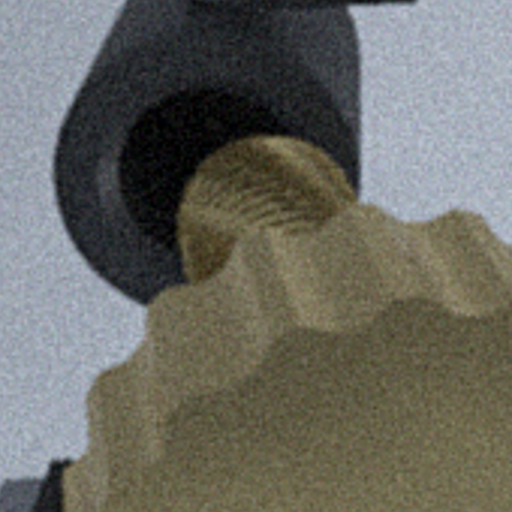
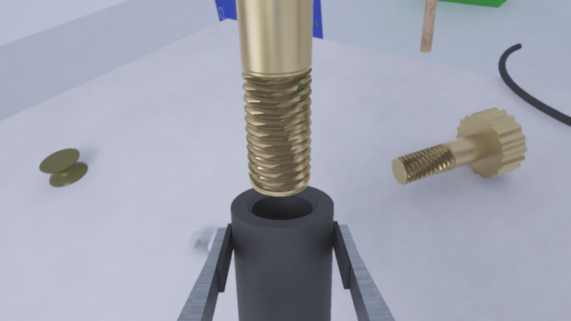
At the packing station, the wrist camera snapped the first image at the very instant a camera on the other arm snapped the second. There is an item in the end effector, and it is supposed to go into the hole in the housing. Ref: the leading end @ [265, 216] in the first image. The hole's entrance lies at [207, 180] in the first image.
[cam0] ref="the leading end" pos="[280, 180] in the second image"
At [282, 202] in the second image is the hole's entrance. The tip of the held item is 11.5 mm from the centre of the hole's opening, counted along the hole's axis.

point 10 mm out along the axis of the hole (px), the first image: [200, 210]
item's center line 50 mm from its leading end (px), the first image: [342, 414]
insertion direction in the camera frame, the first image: [-0.03, -0.32, 0.95]
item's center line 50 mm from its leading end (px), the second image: [275, 17]
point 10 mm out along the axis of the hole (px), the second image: [281, 176]
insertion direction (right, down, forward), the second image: [0.02, 0.94, 0.33]
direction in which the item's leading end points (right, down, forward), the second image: [0.02, 0.87, 0.50]
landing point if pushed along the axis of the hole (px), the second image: [280, 212]
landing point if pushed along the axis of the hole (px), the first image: [270, 182]
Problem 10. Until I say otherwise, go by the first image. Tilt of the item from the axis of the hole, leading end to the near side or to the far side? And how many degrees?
far side, 2°
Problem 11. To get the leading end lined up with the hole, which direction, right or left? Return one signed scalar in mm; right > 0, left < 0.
-7.2
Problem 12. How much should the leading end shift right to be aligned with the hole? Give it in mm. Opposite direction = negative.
-7.2
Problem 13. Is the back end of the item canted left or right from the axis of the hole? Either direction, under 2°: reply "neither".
right
